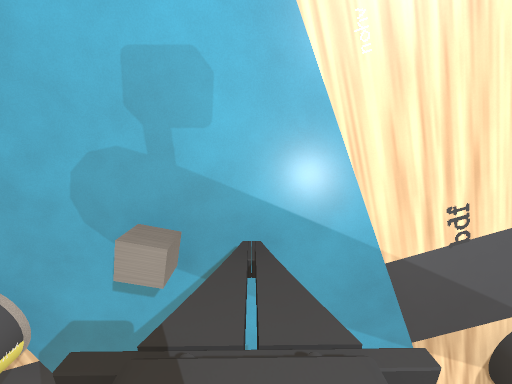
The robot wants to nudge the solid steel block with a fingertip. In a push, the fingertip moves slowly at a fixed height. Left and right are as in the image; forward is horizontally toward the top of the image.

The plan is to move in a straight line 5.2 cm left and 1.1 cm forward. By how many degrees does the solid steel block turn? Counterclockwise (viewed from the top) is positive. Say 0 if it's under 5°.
30

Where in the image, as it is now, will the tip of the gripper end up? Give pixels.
(169, 234)
